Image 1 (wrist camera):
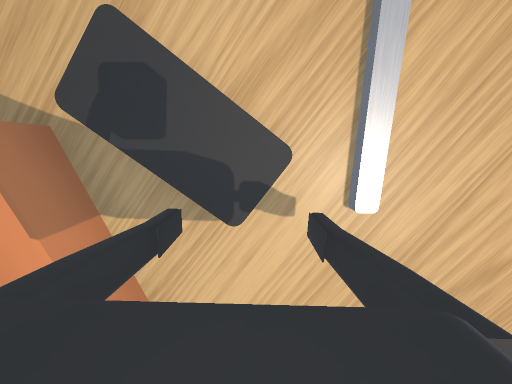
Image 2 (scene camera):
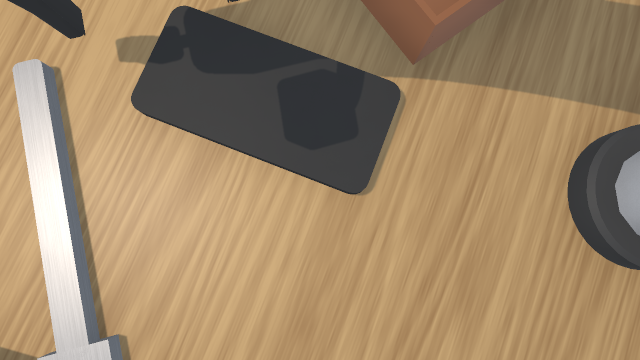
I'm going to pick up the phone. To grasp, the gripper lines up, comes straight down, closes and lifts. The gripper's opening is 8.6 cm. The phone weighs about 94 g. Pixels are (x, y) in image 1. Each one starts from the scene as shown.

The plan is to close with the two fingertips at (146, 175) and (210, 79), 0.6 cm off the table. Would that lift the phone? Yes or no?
Yes

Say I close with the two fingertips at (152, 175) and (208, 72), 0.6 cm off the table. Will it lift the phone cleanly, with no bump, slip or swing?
Yes

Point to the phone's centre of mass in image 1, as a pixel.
(179, 128)

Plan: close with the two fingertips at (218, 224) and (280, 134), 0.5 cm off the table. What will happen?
It's held firmly, and lifts cleanly.

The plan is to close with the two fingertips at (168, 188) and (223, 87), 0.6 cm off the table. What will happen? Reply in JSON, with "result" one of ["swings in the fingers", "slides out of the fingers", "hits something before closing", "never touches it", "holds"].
{"result": "holds"}

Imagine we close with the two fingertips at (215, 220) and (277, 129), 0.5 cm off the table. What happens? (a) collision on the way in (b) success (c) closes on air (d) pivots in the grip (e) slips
b

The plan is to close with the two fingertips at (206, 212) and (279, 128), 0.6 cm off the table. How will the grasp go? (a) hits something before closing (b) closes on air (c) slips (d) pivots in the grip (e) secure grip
e
